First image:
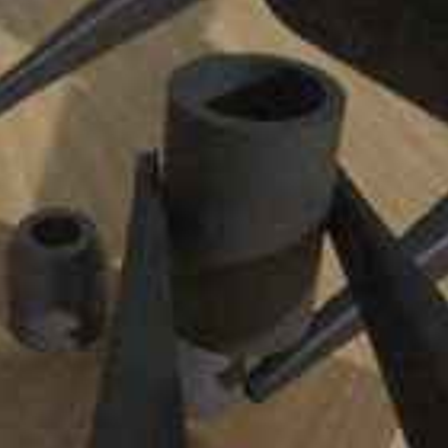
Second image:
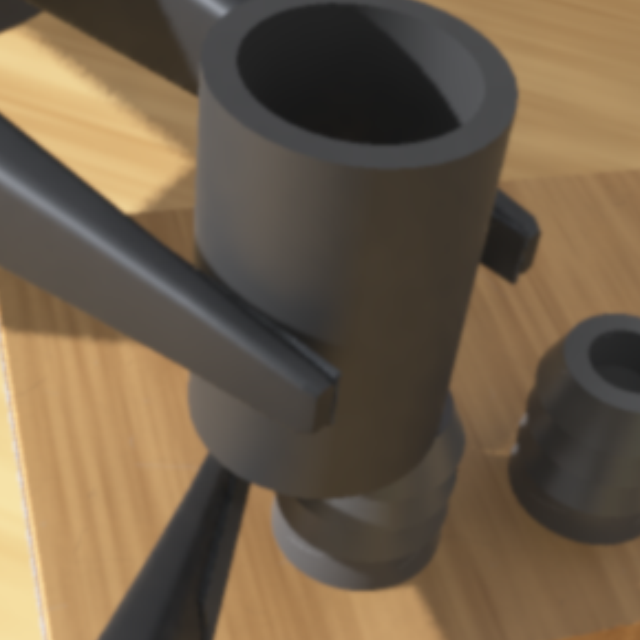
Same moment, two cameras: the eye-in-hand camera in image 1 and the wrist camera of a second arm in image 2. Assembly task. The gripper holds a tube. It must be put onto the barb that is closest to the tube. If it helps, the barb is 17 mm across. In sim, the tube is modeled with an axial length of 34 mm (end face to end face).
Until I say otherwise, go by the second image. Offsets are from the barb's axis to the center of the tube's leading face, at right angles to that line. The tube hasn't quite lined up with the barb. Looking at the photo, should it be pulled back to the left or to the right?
It should be pulled back to the right.

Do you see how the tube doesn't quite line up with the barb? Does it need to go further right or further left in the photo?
It needs to go further right.

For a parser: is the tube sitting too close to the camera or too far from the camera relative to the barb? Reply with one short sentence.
It is too close to the camera.
